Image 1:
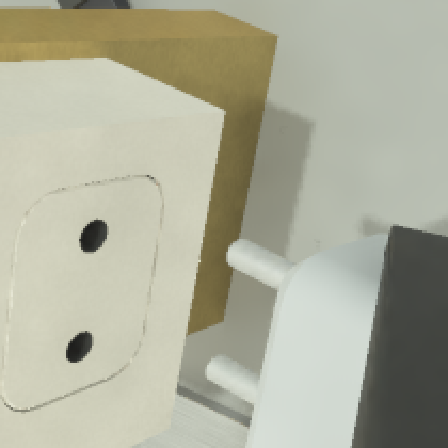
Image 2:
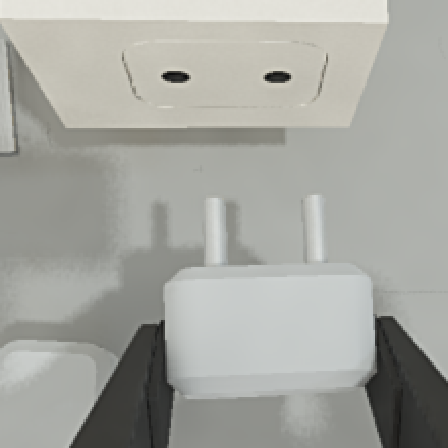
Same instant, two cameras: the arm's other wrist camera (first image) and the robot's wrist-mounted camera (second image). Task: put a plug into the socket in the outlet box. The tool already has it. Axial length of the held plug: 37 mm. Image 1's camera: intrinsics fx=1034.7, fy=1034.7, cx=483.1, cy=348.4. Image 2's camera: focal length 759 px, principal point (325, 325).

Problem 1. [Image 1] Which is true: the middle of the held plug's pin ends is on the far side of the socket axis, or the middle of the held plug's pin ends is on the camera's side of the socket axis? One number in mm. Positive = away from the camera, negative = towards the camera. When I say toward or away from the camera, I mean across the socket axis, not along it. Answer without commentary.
0.2
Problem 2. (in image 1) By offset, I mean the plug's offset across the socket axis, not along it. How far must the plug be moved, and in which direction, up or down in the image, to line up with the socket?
7.4 mm down
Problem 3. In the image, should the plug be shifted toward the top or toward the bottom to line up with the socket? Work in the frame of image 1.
Toward the bottom
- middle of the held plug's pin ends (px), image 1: (224, 309)
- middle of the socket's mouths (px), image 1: (86, 293)
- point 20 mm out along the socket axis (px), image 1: (187, 347)
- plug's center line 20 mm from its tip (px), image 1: (332, 367)
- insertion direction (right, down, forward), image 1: [-0.86, -0.42, 0.30]
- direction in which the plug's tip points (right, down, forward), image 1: [-0.85, -0.42, 0.33]
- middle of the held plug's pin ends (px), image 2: (263, 197)
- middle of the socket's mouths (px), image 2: (227, 77)
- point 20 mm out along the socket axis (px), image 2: (230, 180)
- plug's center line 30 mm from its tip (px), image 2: (270, 353)
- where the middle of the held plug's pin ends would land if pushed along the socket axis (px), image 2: (259, 86)
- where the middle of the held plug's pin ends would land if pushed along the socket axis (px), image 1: (111, 251)
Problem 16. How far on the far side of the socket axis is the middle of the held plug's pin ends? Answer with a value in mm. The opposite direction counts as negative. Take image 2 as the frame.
4.2
